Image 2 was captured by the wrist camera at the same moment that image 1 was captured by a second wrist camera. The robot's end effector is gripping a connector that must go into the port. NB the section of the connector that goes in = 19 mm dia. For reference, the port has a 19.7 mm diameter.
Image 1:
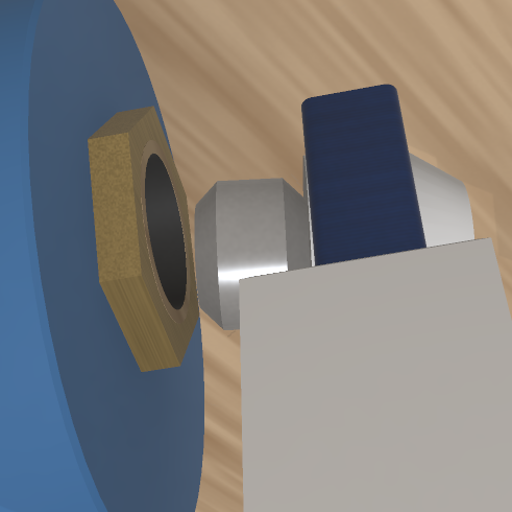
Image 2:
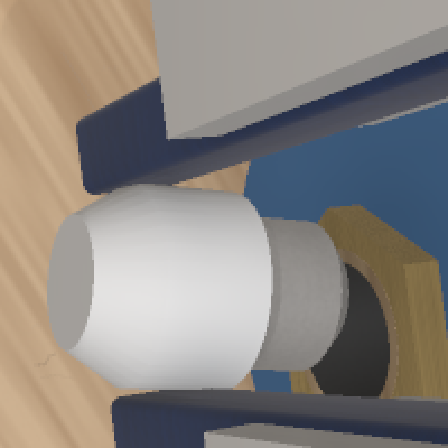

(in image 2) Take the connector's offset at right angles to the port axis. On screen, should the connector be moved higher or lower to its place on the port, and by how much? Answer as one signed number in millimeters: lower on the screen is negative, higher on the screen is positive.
-6 mm

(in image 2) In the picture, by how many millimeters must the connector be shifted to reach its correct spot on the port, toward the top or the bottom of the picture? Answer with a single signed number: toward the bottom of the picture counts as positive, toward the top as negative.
+6 mm

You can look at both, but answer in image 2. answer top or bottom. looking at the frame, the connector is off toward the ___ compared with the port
top

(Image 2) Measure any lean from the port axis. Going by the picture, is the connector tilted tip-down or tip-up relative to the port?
tip-down

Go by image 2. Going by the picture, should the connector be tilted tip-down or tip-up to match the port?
tip-up
